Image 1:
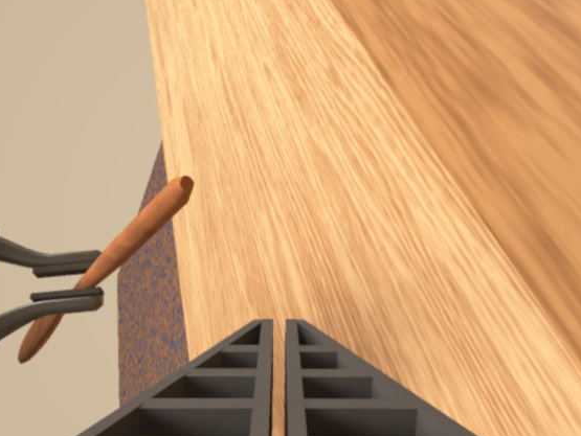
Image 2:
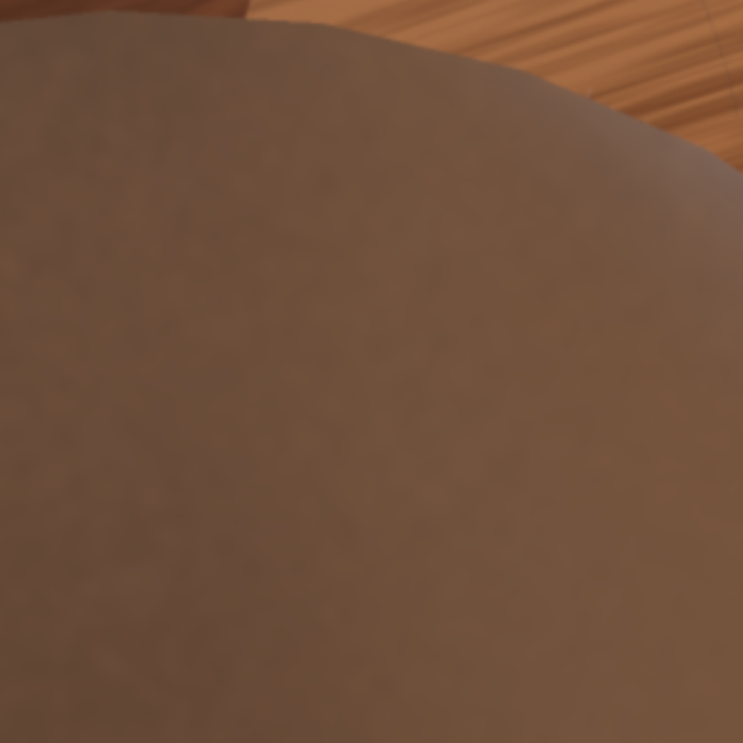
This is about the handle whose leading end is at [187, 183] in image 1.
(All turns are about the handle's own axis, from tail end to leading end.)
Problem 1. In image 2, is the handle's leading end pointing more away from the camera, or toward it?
away

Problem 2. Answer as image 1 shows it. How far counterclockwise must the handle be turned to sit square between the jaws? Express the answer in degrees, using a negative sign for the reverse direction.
20
